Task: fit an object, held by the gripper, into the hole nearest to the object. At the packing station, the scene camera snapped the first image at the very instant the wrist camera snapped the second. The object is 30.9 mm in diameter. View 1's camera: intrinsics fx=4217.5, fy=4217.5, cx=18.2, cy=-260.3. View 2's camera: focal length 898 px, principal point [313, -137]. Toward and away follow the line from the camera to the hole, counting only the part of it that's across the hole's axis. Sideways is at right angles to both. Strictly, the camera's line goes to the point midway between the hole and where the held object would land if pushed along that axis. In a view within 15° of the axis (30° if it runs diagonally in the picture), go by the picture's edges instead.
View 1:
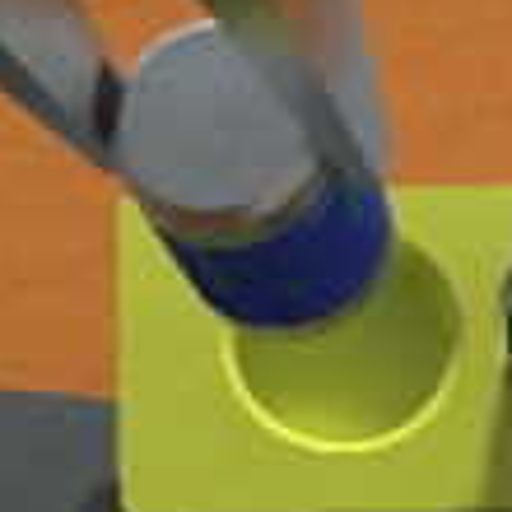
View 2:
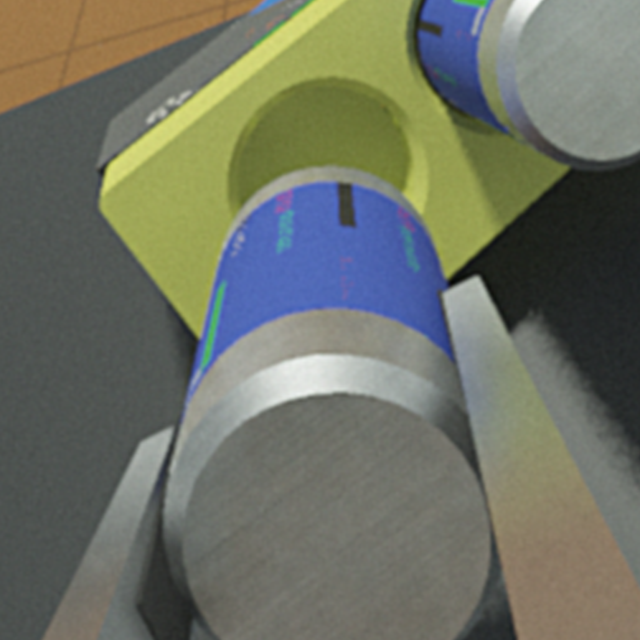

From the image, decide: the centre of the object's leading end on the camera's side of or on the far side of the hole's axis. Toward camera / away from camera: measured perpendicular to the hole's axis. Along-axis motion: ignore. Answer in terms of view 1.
far side
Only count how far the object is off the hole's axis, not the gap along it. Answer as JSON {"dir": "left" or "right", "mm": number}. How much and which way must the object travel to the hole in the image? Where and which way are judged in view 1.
{"dir": "right", "mm": 7}
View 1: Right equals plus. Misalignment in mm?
-7 mm
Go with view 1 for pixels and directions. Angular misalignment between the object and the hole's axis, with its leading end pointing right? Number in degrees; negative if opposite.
12
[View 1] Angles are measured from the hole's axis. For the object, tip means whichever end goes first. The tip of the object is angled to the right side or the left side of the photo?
It is angled to the right side.
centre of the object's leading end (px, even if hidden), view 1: [293, 244]
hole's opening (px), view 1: [341, 335]
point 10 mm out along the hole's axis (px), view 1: [341, 312]
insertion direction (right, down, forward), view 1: [0.07, 0.47, 0.88]
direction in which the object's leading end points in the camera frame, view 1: [0.27, 0.46, 0.85]
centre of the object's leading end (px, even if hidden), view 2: [329, 268]
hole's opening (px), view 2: [329, 180]
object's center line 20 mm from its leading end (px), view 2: [331, 350]
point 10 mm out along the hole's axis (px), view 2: [339, 195]
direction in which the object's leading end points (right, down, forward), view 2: [0.00, -0.03, 1.00]
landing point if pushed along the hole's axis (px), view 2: [294, 199]
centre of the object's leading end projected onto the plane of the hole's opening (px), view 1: [296, 327]
